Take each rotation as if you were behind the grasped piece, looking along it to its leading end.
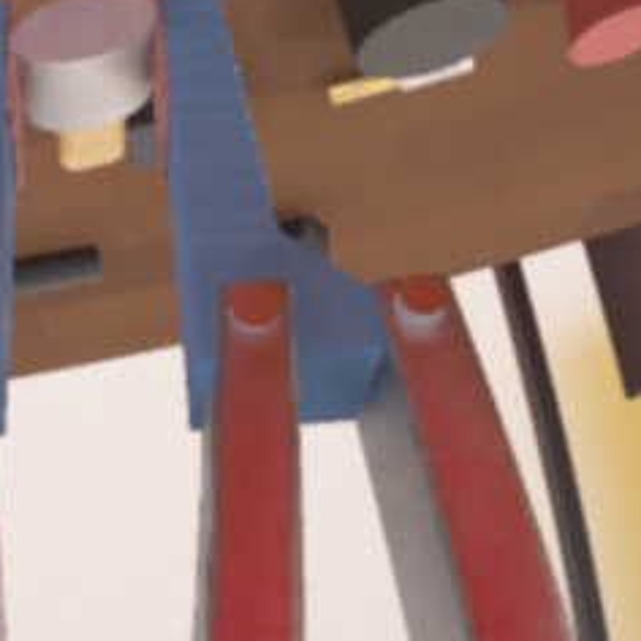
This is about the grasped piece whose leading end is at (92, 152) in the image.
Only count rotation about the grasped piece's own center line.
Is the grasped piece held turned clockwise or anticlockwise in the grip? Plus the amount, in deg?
Anticlockwise, 13°
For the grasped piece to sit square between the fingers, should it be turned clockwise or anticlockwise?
Clockwise
